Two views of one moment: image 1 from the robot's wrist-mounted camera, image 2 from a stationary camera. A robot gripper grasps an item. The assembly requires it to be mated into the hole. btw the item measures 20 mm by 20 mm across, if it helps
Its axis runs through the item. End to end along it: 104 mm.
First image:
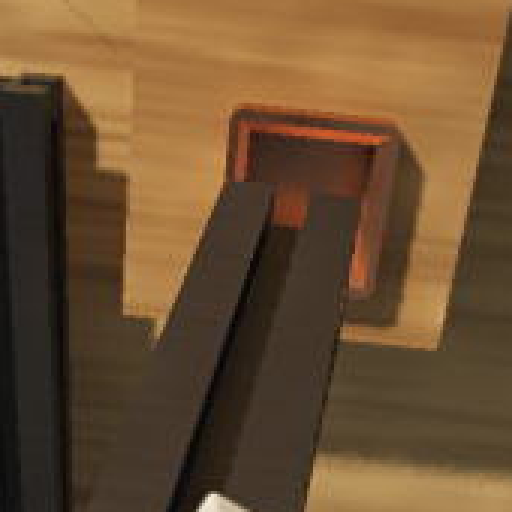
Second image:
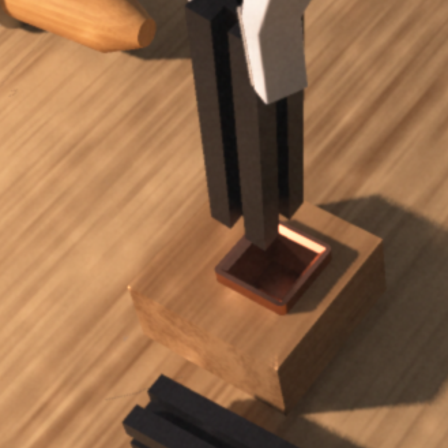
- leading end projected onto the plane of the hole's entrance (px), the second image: (268,264)
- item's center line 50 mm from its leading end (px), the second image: (252,121)
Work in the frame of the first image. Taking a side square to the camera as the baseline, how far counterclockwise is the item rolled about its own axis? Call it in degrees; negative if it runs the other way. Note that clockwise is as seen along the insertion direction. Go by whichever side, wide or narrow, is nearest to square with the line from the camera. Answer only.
9
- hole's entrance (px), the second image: (272,258)
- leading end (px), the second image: (257,209)
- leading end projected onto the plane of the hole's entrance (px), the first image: (289,206)
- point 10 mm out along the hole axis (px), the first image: (304,224)
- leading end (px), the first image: (286,255)
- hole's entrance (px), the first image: (304,208)
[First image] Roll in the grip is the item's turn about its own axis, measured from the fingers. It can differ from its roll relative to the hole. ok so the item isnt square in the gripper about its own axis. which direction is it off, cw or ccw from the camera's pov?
ccw
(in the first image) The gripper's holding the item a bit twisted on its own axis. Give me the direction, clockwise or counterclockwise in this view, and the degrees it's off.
Counterclockwise, 26°
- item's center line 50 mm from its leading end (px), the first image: (227,455)
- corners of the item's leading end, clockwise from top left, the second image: (250,169), (303,202), (265,250), (211,216)
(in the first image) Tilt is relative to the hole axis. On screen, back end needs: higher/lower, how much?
Higher, 10°
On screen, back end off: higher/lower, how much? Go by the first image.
Lower, 10°
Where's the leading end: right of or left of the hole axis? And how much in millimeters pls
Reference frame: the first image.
left, 2.6 mm
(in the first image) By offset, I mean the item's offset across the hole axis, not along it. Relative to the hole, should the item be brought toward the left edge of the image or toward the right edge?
It should be brought toward the right edge.
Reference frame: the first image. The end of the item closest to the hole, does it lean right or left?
It leans right.
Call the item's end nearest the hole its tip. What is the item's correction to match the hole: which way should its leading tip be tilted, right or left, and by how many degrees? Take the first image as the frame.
Left, 7 degrees
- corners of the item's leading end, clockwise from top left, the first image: (225,177), (364,198), (342,326), (216,306)
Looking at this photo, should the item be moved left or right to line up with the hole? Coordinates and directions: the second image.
It should be moved right.
